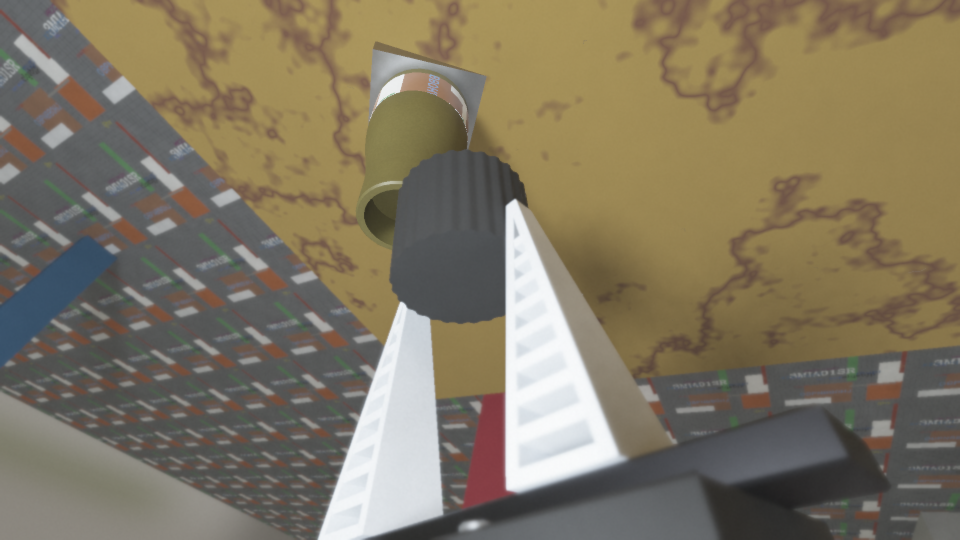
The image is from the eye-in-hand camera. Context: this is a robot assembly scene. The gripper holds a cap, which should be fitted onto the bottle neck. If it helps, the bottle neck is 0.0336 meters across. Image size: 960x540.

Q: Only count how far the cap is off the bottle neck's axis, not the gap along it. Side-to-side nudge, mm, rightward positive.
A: -18.9 mm
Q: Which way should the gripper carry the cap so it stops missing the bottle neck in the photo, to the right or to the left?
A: It should carry it to the left.
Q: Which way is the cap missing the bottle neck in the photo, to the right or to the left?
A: It's missing it to the right.
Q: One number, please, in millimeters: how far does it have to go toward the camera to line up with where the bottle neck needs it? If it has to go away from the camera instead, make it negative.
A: -20.9 mm
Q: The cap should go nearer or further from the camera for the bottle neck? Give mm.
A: Further, 20.9 mm.
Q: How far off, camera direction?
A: 20.9 mm too close to the camera.
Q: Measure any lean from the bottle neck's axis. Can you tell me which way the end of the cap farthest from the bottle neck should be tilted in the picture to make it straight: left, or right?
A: Left
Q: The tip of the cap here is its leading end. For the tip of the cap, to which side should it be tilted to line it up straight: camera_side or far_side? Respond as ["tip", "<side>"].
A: ["tip", "far_side"]
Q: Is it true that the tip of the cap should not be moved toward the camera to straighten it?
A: Yes
